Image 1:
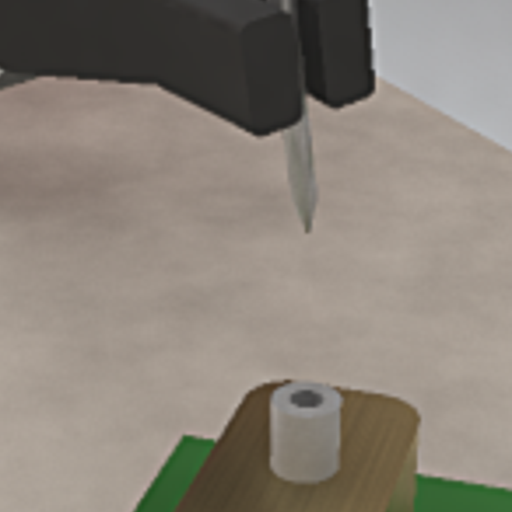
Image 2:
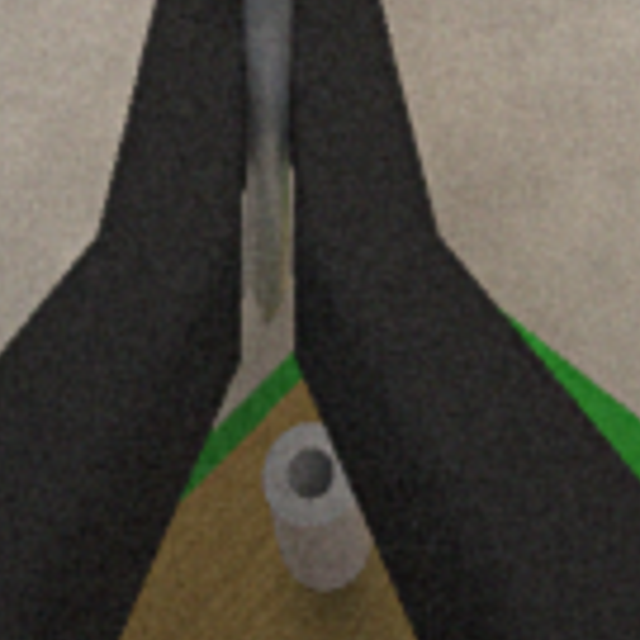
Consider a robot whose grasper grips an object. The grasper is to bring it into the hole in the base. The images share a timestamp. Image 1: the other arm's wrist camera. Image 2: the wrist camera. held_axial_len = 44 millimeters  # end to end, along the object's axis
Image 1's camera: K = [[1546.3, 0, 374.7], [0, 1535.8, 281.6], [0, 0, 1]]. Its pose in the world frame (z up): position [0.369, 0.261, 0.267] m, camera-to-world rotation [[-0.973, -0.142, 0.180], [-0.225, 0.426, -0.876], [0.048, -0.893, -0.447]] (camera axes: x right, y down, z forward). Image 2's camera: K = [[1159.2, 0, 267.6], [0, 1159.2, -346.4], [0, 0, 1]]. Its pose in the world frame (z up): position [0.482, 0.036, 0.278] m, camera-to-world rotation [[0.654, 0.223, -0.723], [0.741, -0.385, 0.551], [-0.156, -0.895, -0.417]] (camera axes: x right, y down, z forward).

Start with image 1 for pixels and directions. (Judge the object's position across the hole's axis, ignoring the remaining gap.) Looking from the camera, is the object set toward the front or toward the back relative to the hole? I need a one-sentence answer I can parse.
It is set toward the back.

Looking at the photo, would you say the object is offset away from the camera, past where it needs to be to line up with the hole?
Yes
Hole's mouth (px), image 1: (306, 399)
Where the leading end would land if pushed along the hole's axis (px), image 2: (307, 489)
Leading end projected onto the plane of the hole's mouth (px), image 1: (303, 393)

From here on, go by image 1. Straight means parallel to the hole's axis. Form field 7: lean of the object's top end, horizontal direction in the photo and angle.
Left, 7°

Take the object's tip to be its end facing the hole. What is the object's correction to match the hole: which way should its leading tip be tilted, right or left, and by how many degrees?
Left, 7 degrees
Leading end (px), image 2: (268, 322)
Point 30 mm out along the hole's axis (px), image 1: (312, 211)
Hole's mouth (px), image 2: (310, 472)
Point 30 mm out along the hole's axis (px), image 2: (265, 279)
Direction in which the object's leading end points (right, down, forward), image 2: [0.00, 0.91, 0.42]
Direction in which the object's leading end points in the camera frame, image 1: [0.08, 0.85, 0.53]

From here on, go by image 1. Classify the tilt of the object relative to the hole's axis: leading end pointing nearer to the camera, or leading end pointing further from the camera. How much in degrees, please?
5 degrees further
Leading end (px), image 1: (308, 232)
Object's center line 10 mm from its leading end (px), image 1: (300, 169)
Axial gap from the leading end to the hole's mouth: 26.1 mm
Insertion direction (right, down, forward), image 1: [-0.05, 0.89, 0.45]
